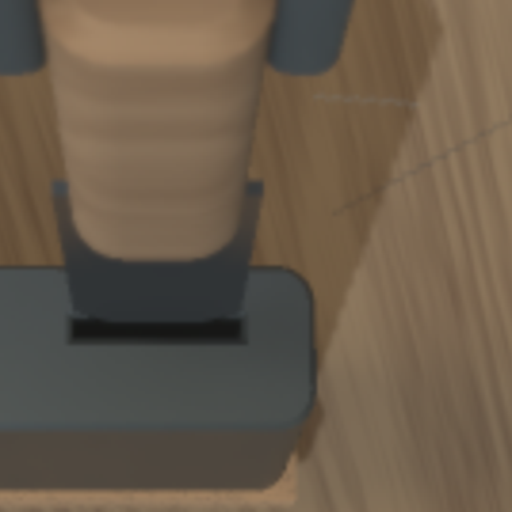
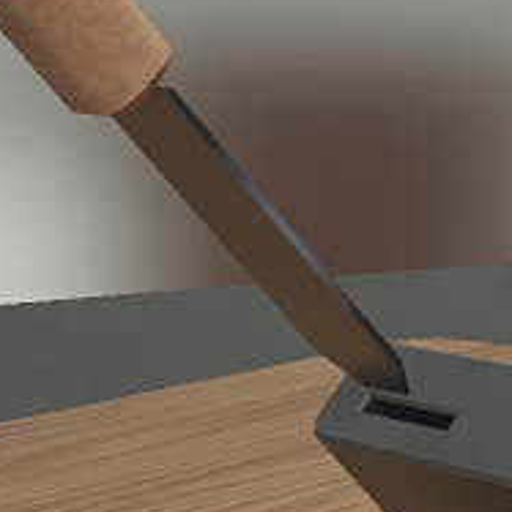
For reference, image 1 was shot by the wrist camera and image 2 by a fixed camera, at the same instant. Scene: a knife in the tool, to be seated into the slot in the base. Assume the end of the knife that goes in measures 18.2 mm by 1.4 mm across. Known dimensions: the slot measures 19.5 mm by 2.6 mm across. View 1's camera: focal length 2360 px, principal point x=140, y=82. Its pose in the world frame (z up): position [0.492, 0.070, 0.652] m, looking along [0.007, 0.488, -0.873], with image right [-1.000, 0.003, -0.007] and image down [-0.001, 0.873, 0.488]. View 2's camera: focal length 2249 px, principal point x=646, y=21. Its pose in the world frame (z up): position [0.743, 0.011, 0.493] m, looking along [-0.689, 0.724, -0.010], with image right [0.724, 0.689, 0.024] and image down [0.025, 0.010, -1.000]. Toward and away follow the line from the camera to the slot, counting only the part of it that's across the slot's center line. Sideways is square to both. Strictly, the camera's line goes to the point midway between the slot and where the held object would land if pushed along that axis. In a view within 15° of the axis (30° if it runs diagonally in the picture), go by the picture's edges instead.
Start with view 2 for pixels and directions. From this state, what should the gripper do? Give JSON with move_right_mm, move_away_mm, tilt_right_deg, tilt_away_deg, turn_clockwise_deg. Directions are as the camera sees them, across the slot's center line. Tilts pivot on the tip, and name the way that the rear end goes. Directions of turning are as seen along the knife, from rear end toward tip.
{"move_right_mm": 0.0, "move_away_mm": 0.0, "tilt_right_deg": 0, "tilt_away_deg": 0, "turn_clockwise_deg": 0}
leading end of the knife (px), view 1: x=157, y=319
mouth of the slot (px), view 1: x=157, y=327
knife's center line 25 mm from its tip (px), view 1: x=157, y=275
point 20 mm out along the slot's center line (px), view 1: x=157, y=294
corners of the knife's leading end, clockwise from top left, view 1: x=113, y=316, x=200, y=316, x=200, y=322, x=113, y=322
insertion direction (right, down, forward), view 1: [0.01, 0.28, 0.96]
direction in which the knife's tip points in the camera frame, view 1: [0.01, 0.28, 0.96]
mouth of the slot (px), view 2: x=406, y=411
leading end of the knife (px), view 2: x=387, y=389
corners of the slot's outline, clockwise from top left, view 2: x=368, y=395, x=455, y=414, x=445, y=428, x=358, y=409
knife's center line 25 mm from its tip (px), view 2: x=291, y=277
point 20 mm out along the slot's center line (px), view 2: x=331, y=324
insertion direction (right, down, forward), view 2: [0.47, 0.71, 0.52]
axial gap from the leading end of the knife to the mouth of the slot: 0.0053 m
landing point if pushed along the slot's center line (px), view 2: x=406, y=411
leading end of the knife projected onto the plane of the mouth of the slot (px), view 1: x=157, y=327
